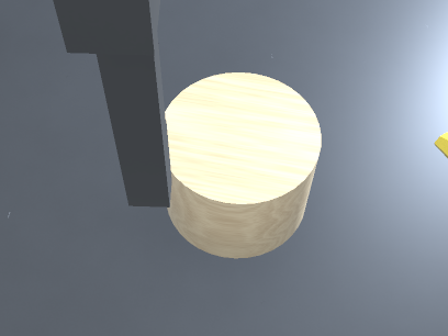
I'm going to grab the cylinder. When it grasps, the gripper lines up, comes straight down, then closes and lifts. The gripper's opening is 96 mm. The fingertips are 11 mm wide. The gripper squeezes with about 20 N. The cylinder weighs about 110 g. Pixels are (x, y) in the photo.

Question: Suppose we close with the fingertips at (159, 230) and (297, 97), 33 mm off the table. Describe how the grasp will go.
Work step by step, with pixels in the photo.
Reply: Way in: clear.
The fingers overlap it by 18 mm from their tips.
Width at the pads: 69 mm
Once gripped, the pads press on it head-on.
Weight: about 110 g
Center of mass: (237, 166), 1 mm horizontally from the middle of where it's gripped
The pads can hold that.
Answer: It's held firmly, and lifts cleanly.
